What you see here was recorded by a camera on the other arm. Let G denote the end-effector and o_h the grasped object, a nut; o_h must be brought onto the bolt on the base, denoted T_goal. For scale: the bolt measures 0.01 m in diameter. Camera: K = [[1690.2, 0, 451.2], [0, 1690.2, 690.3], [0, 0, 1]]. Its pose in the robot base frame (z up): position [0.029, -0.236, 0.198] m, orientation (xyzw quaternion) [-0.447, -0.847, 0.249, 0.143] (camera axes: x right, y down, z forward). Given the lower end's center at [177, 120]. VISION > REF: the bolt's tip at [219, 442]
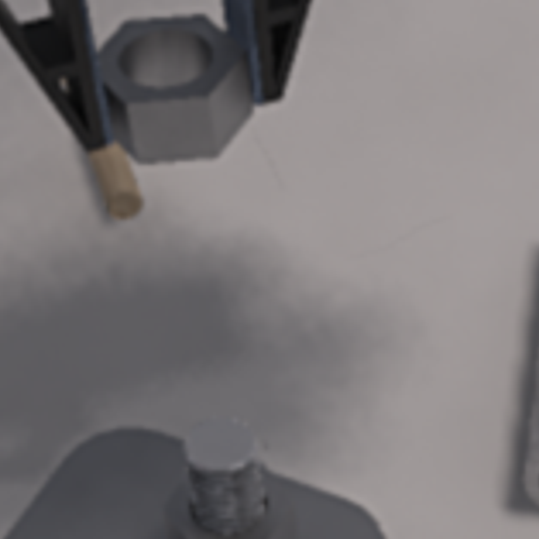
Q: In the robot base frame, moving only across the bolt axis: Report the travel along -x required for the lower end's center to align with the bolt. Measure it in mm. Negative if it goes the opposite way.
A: -10.7
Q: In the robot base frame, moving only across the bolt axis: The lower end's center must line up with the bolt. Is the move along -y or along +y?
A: +y
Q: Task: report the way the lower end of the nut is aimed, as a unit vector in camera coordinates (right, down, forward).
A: [0.02, 0.57, 0.82]
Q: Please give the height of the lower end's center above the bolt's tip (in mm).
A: 40.6 mm
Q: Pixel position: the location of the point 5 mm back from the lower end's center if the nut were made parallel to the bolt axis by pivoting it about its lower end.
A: [172, 85]
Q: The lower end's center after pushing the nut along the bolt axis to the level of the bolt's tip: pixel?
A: [211, 363]
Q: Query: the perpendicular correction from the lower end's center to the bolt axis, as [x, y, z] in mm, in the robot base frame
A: [10.7, 10.0, 0.0]
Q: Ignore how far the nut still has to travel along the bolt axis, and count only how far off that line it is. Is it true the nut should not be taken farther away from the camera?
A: Yes
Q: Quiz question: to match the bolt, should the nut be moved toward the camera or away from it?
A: Toward it
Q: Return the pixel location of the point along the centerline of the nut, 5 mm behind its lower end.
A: [170, 84]
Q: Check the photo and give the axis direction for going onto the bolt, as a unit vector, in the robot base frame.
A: [0.00, 0.00, -1.00]
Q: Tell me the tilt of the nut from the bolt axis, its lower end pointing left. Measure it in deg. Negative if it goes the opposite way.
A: -2
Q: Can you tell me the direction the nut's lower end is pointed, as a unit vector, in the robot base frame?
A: [0.01, 0.05, -1.00]
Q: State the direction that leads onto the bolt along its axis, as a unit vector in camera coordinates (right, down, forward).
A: [-0.02, 0.55, 0.84]
